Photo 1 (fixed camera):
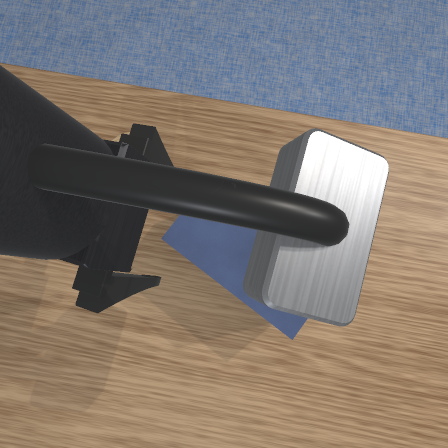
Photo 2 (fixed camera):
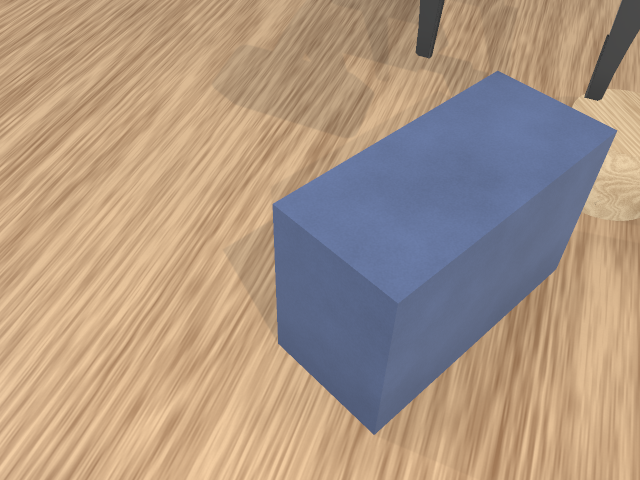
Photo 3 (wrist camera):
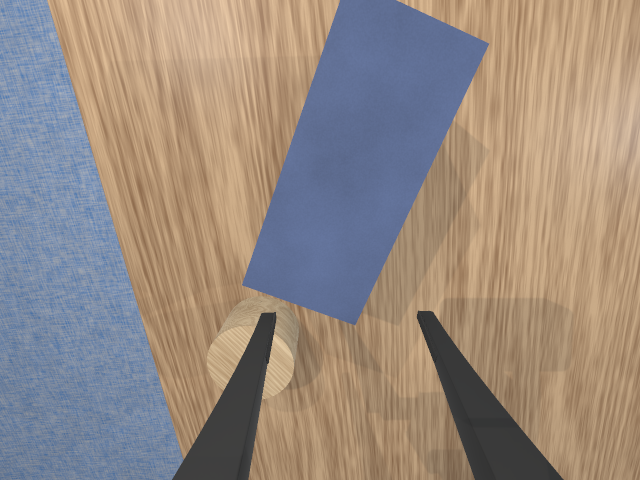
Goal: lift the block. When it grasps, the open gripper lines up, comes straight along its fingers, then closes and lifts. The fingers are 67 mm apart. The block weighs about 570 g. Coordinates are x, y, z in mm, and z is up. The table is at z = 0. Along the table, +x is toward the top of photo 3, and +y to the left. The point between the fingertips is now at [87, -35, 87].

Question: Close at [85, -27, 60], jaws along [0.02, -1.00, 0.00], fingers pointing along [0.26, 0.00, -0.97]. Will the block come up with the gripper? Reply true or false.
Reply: false
